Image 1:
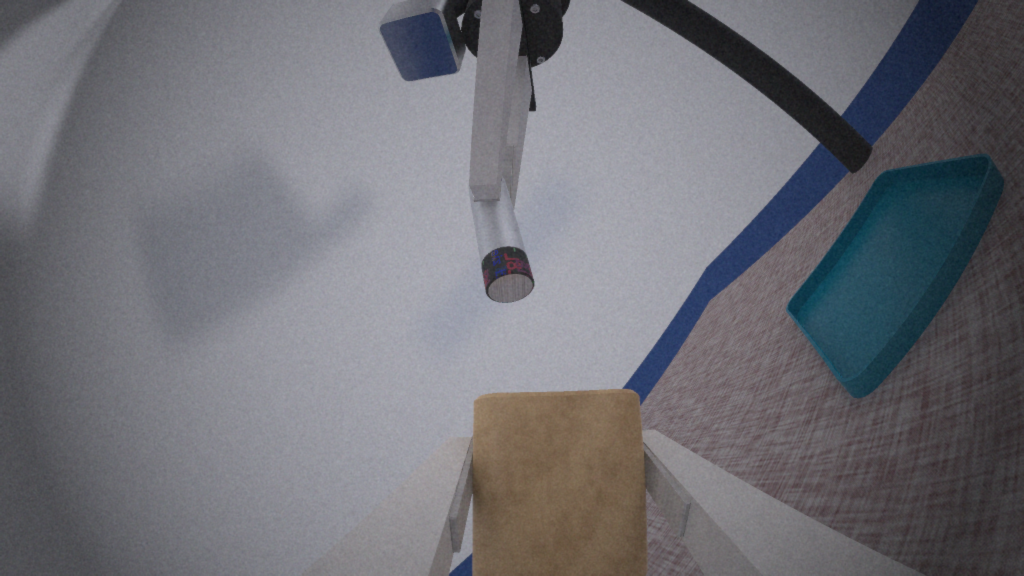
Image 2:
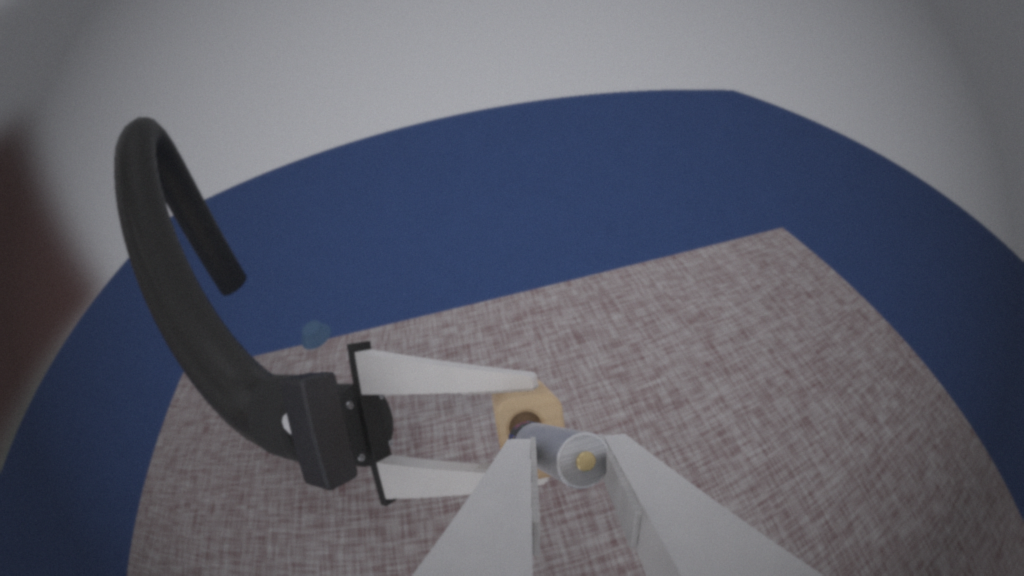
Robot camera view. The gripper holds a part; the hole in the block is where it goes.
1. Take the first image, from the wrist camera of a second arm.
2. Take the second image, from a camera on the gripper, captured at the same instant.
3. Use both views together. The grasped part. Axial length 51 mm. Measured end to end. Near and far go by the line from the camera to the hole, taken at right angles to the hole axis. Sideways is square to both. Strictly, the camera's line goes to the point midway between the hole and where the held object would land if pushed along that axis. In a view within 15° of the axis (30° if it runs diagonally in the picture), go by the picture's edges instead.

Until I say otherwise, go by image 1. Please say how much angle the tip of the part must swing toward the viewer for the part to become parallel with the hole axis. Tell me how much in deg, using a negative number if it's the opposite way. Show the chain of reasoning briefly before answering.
Tip at (510, 288)
30 mm back along its center line: (494, 220)
If it were straight, that would be at (510, 207)
The difference has a component of 10.0 px away from the viewer
At about 1.87 px/mm, that's 10.0 / 1.87 = 5.3 mm
Its back end leans asin(5.3 / 30) = 10° that way, so its tip points toward the viewer
=> -10
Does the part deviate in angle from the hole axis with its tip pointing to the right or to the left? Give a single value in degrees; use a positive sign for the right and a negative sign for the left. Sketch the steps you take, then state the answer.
Tip at (510, 288)
30 mm back along its center line: (494, 220)
If it were straight, that would be at (510, 207)
The difference has a component of 16.2 px to the left
At about 2.99 px/mm, that's 16.2 / 2.99 = 5.4 mm
Its back end leans asin(5.4 / 30) = 10° that way, so its tip points to the right
=> 10
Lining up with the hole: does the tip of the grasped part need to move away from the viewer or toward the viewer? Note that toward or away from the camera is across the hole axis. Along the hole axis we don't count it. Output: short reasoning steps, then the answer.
Image 1: tip at (510, 288), hole at (531, 400)
Image 2: tip at (526, 440), hole at (526, 428)
Let g be the gap along the axis, d the offset away from image 1's camera, and s the offset to the right in image 1
s ≈ -5.4 mm
In image 1 it looks 31.5 mm out along the axis: 0.99 g - 0.17 d = 31.5
In image 2 it looks -1.5 mm across the axis (right is positive): 0.97 d - 0.26 s = -1.5
Solving: g = 31.3 mm, d = -3.0 mm
=> away
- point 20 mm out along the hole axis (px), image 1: (530, 329)
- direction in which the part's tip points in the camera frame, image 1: [0.18, 0.78, -0.60]
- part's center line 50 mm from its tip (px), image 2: (584, 460)
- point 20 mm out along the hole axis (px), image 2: (532, 442)
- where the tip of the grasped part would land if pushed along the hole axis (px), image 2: (517, 418)
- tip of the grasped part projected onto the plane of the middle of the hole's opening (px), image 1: (511, 398)
